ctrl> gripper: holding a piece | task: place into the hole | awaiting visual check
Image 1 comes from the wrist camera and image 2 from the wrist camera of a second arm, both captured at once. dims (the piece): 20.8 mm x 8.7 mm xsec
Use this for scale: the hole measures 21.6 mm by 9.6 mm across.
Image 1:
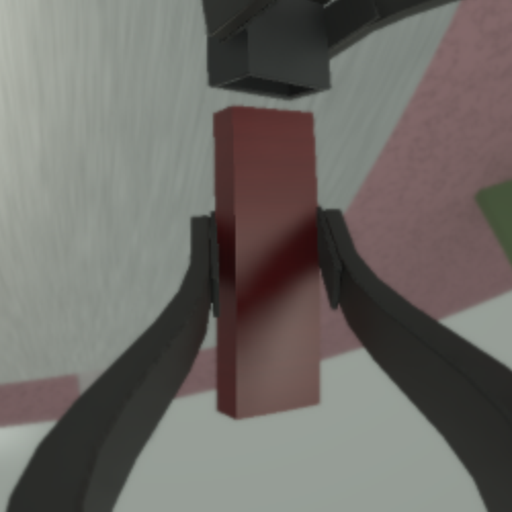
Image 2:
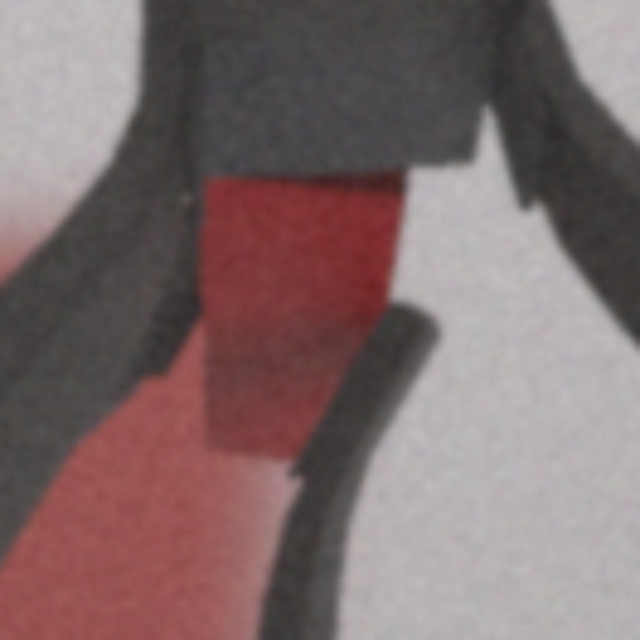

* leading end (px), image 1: (263,112)
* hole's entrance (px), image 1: (271,88)
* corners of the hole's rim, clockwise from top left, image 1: (220,86), (250,77), (319,90), (289,98)
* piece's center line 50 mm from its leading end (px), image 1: (268,342)
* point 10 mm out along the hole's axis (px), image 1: (273,132)
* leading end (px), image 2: (309,153)
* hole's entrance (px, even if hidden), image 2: (335,121)
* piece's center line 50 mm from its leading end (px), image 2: (291,384)
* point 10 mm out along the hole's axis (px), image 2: (330,180)
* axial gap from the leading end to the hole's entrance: 5.7 mm
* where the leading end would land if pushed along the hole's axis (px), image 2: (312,118)
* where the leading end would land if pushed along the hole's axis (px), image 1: (262,87)
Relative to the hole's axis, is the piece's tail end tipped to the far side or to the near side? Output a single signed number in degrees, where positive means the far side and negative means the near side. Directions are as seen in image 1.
-0.2
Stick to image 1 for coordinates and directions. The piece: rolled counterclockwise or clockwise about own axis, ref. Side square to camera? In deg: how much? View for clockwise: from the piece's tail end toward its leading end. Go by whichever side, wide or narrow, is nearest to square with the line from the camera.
clockwise, 32.3°
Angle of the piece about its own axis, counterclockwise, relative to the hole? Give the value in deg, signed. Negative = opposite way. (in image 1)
+11.5
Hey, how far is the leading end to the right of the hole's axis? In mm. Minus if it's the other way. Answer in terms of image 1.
-1.9
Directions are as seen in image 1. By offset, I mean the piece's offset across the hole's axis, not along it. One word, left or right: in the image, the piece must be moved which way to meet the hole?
right
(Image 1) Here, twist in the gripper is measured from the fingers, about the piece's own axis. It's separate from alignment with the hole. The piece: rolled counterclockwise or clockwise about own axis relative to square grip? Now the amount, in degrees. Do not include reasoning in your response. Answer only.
clockwise, 26.8°
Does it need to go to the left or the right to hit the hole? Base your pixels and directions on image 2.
right
